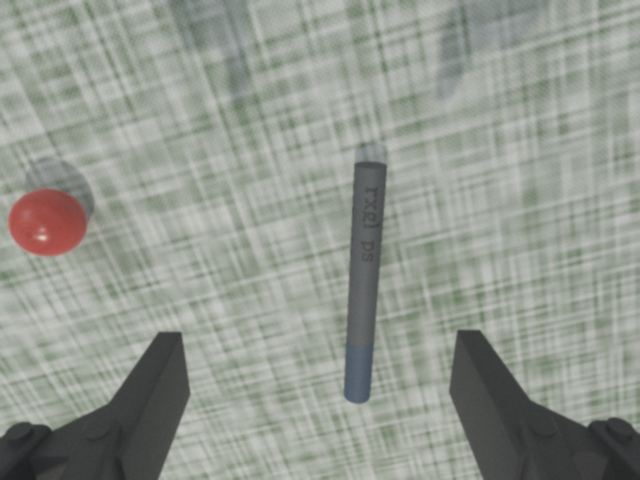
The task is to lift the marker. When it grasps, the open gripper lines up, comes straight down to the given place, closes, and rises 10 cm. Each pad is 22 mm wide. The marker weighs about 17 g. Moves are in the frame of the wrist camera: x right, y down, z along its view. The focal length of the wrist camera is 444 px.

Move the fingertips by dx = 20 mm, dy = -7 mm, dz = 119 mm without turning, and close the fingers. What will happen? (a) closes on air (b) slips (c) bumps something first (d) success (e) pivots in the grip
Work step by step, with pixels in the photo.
Open fingertips: (287, 290) and (424, 289)
Their height above the table: 5 mm
Way in: clear.
The fingers overlap it by 12 mm from their tips.
Width at the pads: 15 mm
Once gripped, the pads press on it head-on.
Weight: about 17 g
Center of mass: (362, 293), 0 mm horizontally from the middle of where it's gripped
The pads can hold that.
Answer: d

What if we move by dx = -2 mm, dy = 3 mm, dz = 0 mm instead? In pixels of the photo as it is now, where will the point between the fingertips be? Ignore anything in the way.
(312, 375)

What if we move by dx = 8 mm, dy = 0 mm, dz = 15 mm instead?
(345, 349)

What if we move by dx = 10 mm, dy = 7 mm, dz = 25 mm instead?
(350, 363)

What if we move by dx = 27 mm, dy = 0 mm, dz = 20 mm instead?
(401, 346)

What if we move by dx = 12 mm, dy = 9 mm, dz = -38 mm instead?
(382, 460)

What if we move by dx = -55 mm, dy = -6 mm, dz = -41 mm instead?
(29, 390)
